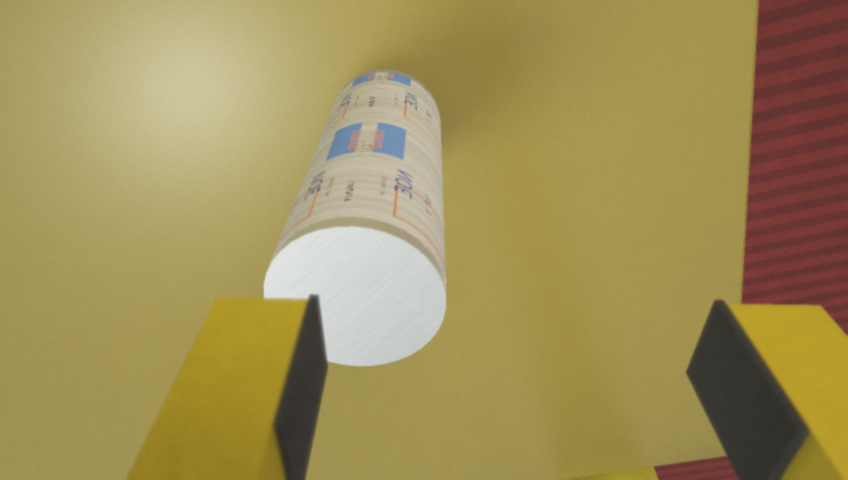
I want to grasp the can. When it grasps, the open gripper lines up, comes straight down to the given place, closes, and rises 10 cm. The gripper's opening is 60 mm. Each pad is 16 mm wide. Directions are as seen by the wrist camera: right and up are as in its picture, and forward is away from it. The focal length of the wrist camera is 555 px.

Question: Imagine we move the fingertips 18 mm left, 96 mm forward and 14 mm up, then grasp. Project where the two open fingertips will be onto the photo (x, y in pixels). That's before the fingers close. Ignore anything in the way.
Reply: (321, 243) and (500, 245)

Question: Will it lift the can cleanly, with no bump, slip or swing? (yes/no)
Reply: no

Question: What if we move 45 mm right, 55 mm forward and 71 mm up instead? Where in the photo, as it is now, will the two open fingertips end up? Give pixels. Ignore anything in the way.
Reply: (535, 22) and (767, 25)

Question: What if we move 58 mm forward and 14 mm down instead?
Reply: (363, 348) and (589, 351)

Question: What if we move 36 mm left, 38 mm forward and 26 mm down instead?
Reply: (198, 416) and (460, 420)

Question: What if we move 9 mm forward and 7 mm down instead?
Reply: (333, 363) and (673, 368)

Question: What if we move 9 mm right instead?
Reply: (379, 331) and (754, 336)

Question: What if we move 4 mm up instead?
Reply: (324, 307) and (698, 312)

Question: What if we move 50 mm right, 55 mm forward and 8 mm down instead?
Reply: (556, 328) and (787, 332)

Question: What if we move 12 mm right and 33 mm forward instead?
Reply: (407, 306) and (680, 310)
